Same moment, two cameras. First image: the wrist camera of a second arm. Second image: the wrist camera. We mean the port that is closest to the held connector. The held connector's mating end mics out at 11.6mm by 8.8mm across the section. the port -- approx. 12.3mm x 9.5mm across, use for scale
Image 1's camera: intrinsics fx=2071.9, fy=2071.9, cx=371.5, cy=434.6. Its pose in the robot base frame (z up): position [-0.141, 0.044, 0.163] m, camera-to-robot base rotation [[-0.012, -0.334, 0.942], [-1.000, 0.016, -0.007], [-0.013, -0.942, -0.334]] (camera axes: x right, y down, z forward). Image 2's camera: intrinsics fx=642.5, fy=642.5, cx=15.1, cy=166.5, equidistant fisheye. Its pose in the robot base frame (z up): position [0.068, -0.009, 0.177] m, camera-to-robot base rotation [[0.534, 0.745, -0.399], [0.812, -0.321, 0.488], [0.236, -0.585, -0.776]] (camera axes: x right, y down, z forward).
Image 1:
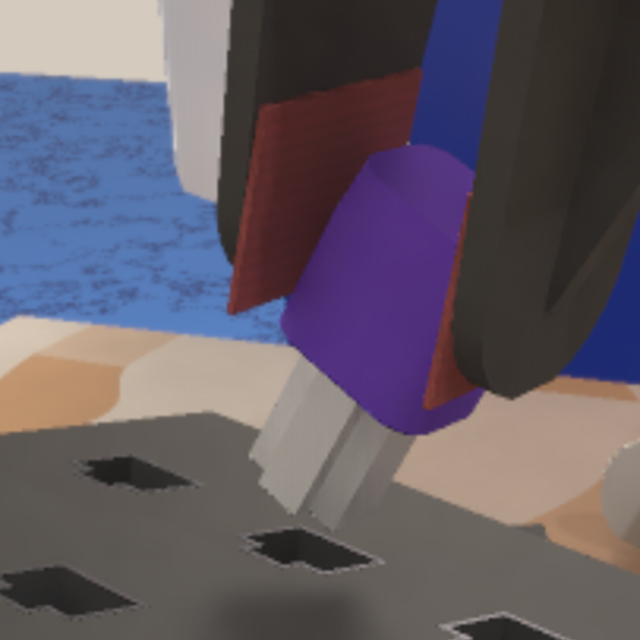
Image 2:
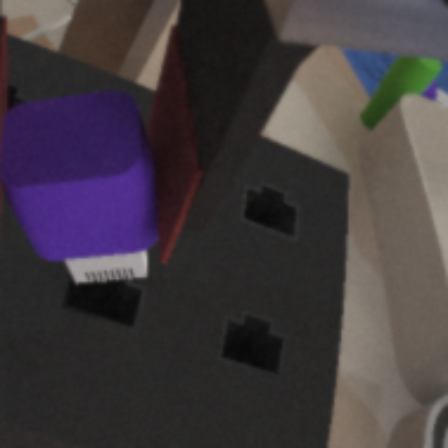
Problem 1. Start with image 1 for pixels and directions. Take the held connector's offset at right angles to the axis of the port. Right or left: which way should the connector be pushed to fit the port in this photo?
It should be pushed to the right.

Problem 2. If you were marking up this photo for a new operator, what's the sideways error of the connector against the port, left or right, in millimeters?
Left, 0.7 mm

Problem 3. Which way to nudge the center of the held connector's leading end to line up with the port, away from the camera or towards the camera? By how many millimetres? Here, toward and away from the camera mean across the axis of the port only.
3.9 mm away

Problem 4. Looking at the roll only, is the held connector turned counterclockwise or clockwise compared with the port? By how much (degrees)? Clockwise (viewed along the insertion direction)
15° counterclockwise

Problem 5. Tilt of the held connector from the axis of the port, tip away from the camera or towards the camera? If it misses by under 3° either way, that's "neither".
away

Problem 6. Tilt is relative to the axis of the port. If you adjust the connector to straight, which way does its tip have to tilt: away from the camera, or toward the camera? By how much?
Toward the camera, 21 degrees
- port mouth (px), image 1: (311, 549)
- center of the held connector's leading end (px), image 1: (309, 486)
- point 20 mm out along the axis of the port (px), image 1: (329, 353)
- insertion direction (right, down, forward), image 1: [-0.10, 0.97, 0.24]
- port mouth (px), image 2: (105, 297)
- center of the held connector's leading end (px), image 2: (111, 262)
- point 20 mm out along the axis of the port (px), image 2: (149, 256)
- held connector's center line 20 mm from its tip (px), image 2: (89, 198)
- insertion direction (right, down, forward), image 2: [-0.19, 0.47, 0.86]
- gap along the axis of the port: 7.5 mm
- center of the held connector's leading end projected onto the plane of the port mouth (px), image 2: (97, 277)
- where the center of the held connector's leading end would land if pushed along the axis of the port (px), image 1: (302, 560)
